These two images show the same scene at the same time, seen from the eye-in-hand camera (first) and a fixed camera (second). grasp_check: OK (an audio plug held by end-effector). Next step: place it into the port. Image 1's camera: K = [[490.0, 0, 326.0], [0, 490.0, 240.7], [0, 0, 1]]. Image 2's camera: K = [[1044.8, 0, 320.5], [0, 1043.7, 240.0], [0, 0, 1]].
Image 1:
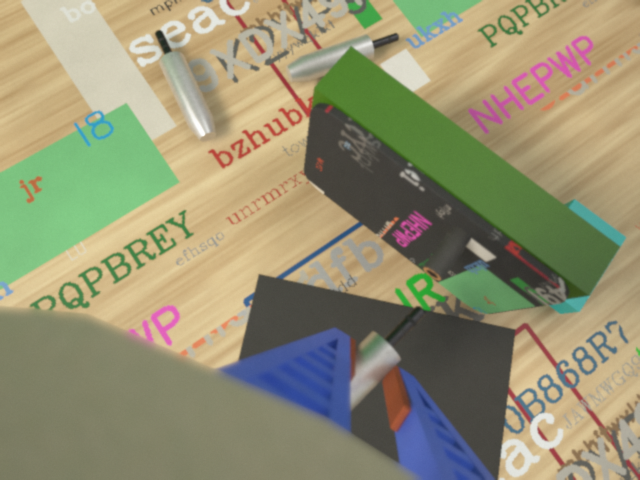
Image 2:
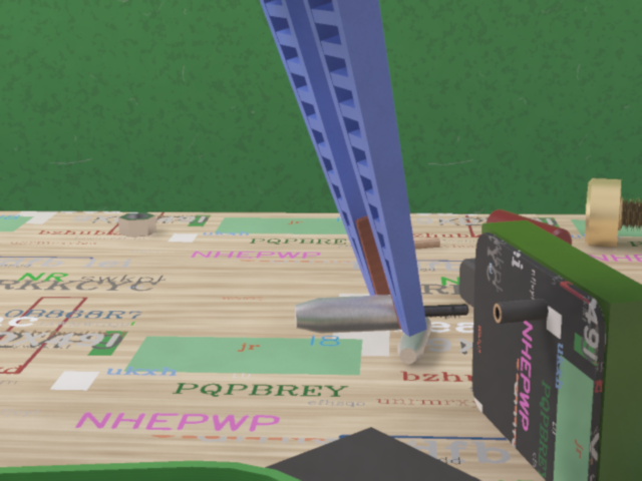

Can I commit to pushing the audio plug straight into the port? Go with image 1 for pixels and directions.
No. Swing the audio plug's rear end 8° to the right, pivoting on its leading end. Move the audio plug 3.4 mm to the left and 2.5 mm further from the camera. Then guide it straight in.
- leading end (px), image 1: (422, 309)
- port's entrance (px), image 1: (432, 273)
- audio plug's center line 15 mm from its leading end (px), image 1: (383, 348)
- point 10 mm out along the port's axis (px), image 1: (411, 301)
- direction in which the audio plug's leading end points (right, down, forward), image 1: [0.72, -0.66, 0.20]
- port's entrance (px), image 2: (497, 313)
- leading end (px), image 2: (467, 309)
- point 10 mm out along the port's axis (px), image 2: (465, 316)
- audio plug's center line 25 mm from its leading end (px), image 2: (383, 313)
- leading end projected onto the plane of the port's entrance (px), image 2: (501, 306)
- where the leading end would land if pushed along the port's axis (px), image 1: (443, 279)
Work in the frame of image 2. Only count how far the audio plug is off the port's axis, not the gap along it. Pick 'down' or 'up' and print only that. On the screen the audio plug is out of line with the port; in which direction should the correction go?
down
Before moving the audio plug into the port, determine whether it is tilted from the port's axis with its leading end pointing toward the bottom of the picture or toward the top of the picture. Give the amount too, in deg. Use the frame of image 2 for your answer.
3° down
